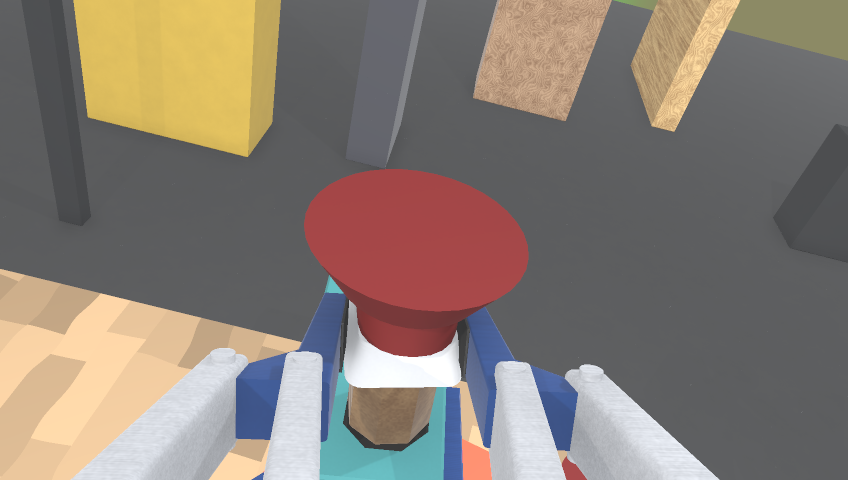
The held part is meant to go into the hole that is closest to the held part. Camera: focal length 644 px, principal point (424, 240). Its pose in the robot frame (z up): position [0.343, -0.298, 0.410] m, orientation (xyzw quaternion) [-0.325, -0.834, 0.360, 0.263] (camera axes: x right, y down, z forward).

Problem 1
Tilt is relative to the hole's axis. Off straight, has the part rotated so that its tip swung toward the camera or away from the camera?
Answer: Toward the camera
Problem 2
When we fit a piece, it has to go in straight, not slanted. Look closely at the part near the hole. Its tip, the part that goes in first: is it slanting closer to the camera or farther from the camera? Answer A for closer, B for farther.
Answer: A
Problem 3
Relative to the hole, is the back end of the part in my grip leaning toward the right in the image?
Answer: Yes
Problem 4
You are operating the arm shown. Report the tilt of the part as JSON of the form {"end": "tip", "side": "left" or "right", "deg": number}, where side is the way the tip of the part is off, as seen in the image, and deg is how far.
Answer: {"end": "tip", "side": "left", "deg": 3}
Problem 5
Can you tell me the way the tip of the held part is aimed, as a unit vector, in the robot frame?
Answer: [0.01, 0.09, -1.00]
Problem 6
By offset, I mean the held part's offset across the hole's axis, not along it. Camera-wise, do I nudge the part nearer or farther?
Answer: farther
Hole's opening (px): (387, 413)
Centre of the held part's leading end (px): (387, 413)
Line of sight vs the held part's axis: 41°
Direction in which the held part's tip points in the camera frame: [-0.14, 0.82, 0.56]
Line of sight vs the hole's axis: 37°
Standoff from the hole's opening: 1.1 mm
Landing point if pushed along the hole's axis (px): (387, 415)
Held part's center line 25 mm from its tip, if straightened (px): (392, 354)
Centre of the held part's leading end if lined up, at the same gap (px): (387, 410)
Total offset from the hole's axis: 0.8 mm
